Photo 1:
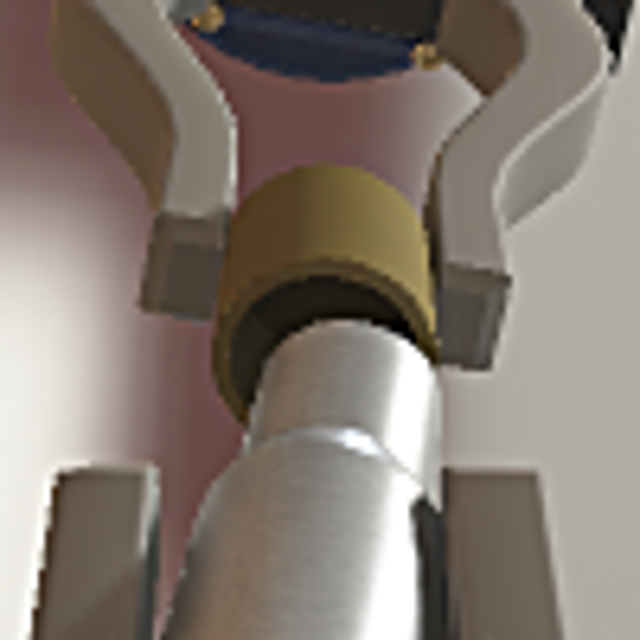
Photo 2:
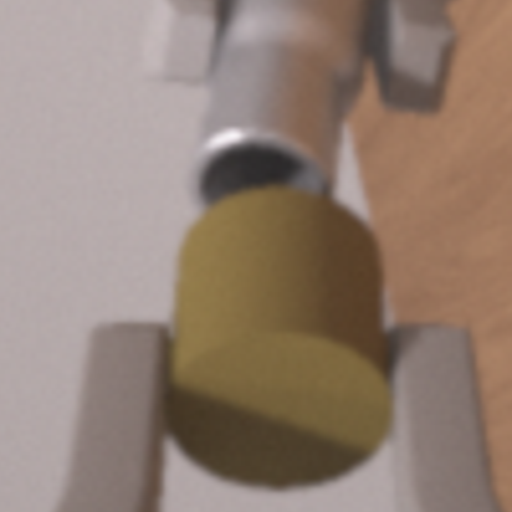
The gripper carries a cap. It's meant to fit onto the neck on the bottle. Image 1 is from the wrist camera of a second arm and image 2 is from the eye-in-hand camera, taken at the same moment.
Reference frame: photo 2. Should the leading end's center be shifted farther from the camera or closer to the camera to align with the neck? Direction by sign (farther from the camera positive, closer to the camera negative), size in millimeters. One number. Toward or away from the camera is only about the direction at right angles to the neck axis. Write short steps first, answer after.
Photo 2: leading end at [279, 262], neck at [260, 192]
Photo 1: leading end at [324, 360], neck at [350, 401]
Let g be the gap along the axis, d the offset away from photo 2's camera, and s the offset to the right in photo 2
s ≈ 3.3 mm
In photo 2 it looks 6.4 mm out along the axis: 0.71 g + 0.71 d - 0.01 s = 6.4
In photo 1 it looks 2.9 mm out along the axis: 0.57 g - 0.82 d - 0.09 s = 2.9
Solving: g = 7.6 mm, d = 1.4 mm
Final answer: -1.4
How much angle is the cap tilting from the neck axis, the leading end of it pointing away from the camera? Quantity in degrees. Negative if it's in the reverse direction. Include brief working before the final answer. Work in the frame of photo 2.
Leading end at [279, 262]
10 mm back along its center line: [279, 343]
If it were straight, that would be at [266, 342]
The difference has a component of 1.2 px closer to the camera
At about 7.21 px/mm, that's 1.2 / 7.21 = 0.2 mm
Its rear end leans asin(0.2 / 10) = 1° that way, so its leading end points farther from the camera
Final answer: 1
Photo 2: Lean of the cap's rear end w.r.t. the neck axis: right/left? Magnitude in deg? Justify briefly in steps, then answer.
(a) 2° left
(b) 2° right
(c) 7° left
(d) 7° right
Leading end at [279, 262]
10 mm back along its center line: [279, 343]
If it were straight, that would be at [266, 342]
The difference has a component of 12.4 px right
At about 10.33 px/mm, that's 12.4 / 10.33 = 1.2 mm
Its rear end leans asin(1.2 / 10) = 7° that way, so its leading end points left
Final answer: d
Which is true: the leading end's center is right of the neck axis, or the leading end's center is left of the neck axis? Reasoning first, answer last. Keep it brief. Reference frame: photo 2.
Leading end at [279, 262], neck at [260, 192]
Gap along the axis ≈ 7.7 mm
Pushed straight on, it lands at [288, 207]
Its miss has a component of 30.4 px right
Scale that way ≈ 9.24 px/mm
Offset = 30.4 / 9.24 = 3.3 mm
Final answer: right
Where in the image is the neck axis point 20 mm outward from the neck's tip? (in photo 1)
[373, 282]
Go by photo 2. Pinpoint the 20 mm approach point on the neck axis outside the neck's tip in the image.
[231, 345]
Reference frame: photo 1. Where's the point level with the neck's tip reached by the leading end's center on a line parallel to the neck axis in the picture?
[312, 410]
